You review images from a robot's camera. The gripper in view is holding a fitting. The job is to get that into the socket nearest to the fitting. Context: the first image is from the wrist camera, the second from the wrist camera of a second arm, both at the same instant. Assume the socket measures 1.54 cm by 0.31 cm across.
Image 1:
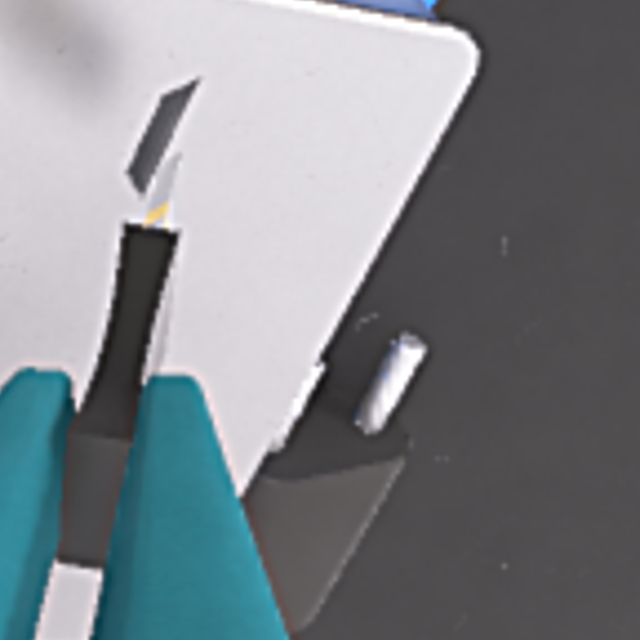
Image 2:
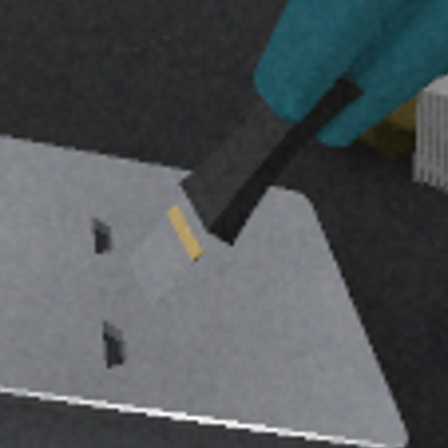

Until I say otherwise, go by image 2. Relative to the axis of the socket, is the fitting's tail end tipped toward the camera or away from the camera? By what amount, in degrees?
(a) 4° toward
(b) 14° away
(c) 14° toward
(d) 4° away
d
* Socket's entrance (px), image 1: (157, 137)
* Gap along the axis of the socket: 0.0102 m
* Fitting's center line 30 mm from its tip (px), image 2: (274, 132)
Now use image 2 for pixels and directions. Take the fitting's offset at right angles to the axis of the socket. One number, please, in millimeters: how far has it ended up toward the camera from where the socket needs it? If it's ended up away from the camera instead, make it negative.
-0.8 mm
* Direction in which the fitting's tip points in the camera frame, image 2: [-0.64, 0.74, 0.21]
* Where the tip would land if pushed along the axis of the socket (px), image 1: (135, 137)
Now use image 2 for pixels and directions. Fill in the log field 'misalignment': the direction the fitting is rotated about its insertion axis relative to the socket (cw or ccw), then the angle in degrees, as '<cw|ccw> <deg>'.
ccw 16
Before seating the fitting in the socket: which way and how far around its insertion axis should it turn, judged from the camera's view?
clockwise 16°
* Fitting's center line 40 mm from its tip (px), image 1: (100, 477)
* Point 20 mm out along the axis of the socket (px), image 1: (218, 274)
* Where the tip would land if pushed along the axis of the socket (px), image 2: (128, 346)
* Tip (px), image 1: (164, 204)
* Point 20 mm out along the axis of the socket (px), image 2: (144, 223)
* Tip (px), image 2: (144, 285)
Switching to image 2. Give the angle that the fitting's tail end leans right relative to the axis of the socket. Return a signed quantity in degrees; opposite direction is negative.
25
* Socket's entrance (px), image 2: (114, 345)
